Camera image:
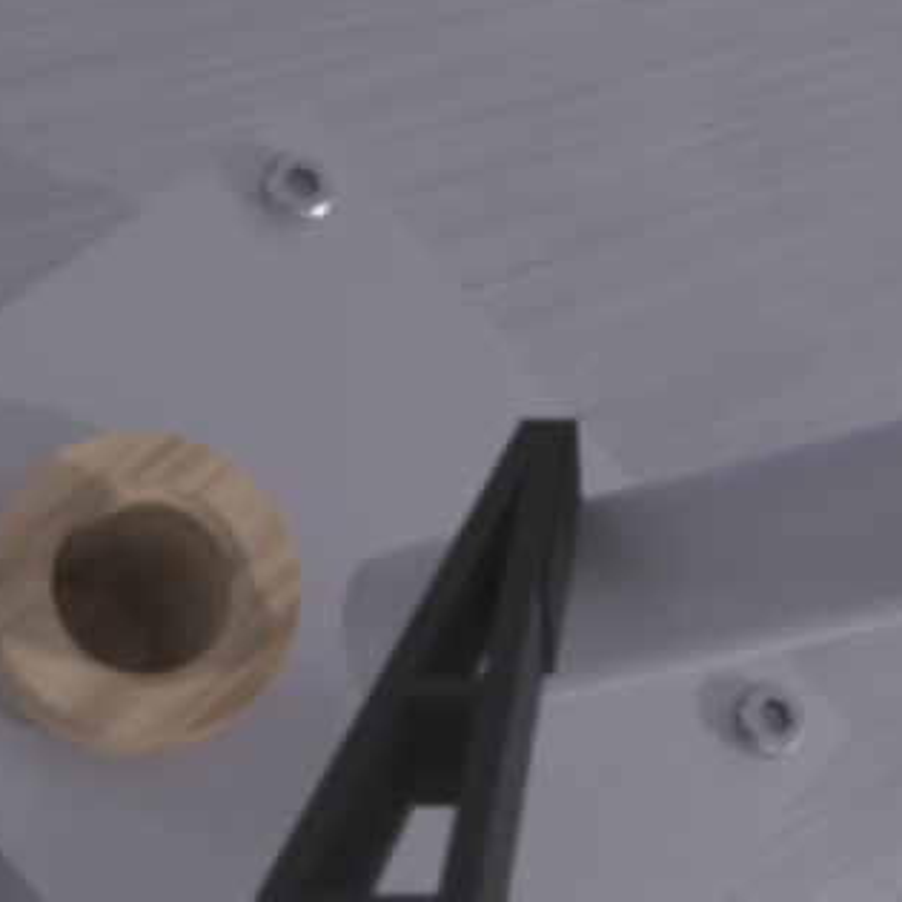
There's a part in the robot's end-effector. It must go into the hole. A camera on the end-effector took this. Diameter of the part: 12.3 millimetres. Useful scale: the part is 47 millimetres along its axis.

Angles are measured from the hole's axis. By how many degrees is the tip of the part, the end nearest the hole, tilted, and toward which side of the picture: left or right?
33° to the left
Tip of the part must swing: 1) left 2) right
2
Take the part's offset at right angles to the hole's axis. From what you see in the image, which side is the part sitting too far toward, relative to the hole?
The right
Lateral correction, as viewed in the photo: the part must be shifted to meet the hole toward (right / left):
Left
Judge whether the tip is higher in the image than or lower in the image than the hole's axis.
lower
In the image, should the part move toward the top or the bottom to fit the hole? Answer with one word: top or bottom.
top
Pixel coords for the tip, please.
(397, 642)
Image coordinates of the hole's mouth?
(147, 580)
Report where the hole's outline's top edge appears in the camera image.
(160, 495)
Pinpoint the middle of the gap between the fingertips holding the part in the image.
(821, 460)
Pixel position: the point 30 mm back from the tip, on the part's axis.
(792, 544)
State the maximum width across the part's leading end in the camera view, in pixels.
185 px
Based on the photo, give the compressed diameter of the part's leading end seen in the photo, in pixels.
102 px
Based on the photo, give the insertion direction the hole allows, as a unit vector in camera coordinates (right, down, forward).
[-0.49, 0.47, 0.73]
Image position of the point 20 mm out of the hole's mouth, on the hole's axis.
(244, 474)
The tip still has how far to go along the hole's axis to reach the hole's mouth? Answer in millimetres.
8.2 mm
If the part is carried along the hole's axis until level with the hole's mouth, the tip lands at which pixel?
(353, 679)
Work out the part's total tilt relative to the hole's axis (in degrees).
34 degrees
